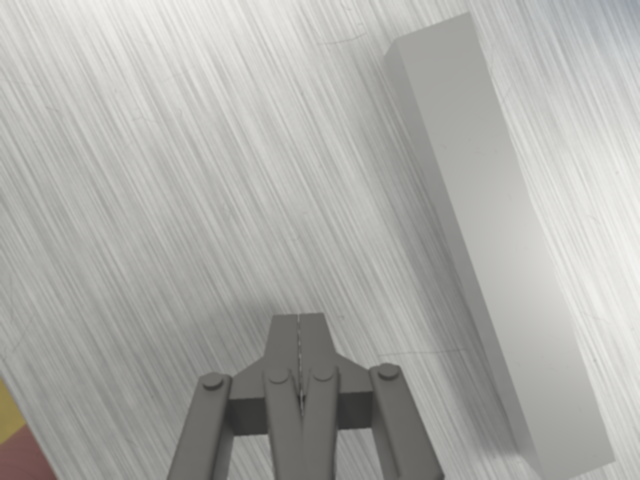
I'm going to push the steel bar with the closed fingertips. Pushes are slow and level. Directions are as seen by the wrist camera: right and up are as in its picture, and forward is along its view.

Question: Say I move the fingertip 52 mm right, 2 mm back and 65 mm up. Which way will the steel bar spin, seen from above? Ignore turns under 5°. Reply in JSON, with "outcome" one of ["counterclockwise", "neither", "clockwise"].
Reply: {"outcome": "clockwise"}
